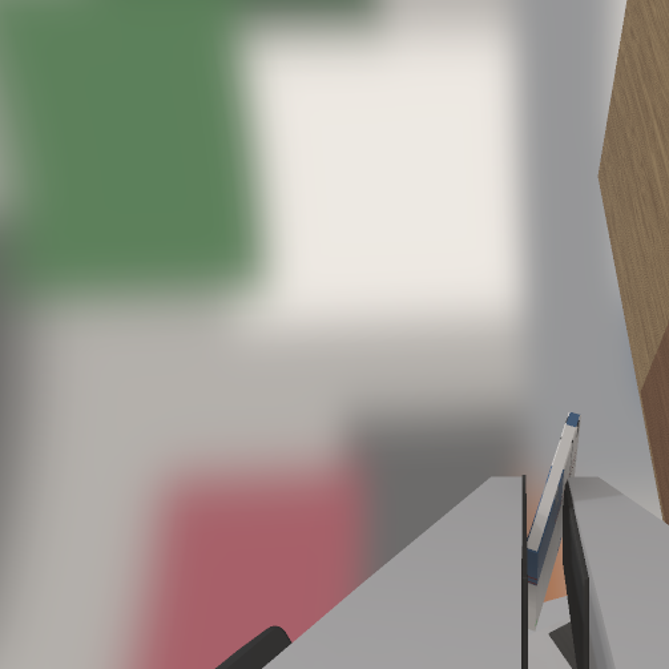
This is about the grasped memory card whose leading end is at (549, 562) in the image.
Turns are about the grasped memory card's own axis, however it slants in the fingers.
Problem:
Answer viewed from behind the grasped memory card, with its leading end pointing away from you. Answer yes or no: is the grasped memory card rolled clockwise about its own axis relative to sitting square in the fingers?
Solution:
Yes
